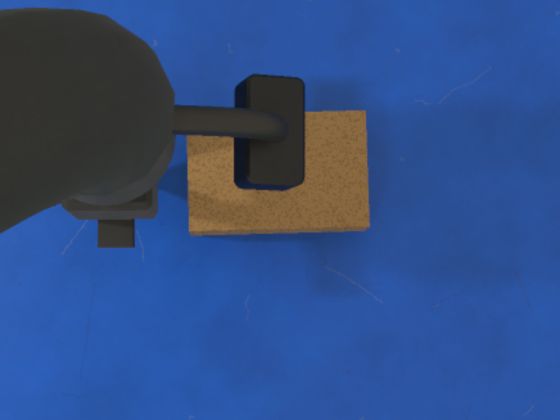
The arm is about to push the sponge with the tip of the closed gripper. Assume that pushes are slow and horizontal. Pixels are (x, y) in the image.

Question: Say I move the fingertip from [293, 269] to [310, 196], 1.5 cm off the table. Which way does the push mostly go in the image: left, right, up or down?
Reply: up

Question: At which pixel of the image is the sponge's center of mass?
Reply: [276, 173]

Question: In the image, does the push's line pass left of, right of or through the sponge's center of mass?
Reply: Right of it

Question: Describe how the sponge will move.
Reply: It slides, and turns counterclockwise by about 15° (seen from above).
